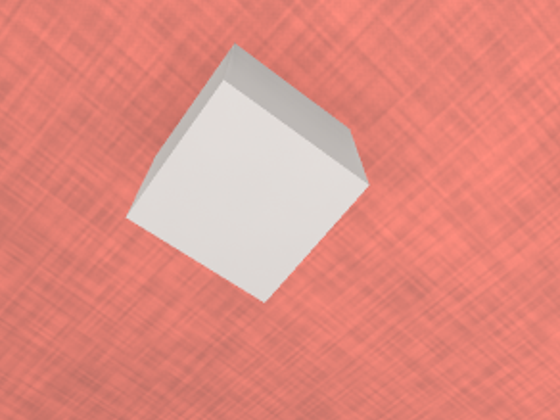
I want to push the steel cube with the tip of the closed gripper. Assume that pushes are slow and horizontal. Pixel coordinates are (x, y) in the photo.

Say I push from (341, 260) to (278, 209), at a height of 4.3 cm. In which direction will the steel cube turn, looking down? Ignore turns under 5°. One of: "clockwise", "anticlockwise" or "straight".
straight
